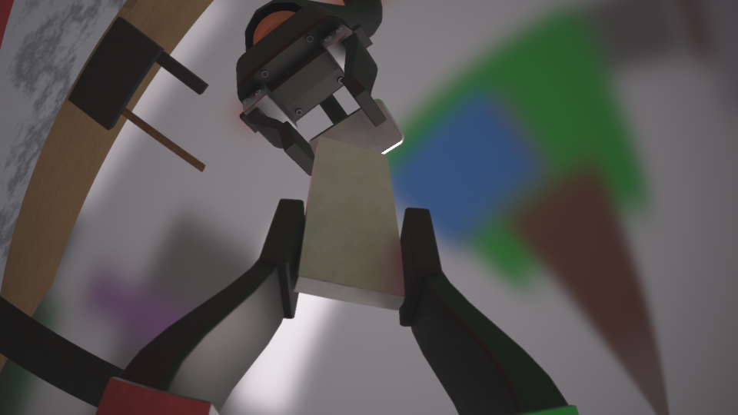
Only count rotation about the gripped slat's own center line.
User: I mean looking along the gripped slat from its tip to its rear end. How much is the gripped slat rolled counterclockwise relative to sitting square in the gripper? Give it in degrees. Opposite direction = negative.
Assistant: 15

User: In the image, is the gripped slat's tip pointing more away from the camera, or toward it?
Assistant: away

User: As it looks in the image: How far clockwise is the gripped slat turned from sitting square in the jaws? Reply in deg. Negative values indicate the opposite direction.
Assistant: 15

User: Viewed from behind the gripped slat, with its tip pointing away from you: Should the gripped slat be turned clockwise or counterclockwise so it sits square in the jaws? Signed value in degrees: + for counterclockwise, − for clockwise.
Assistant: 15
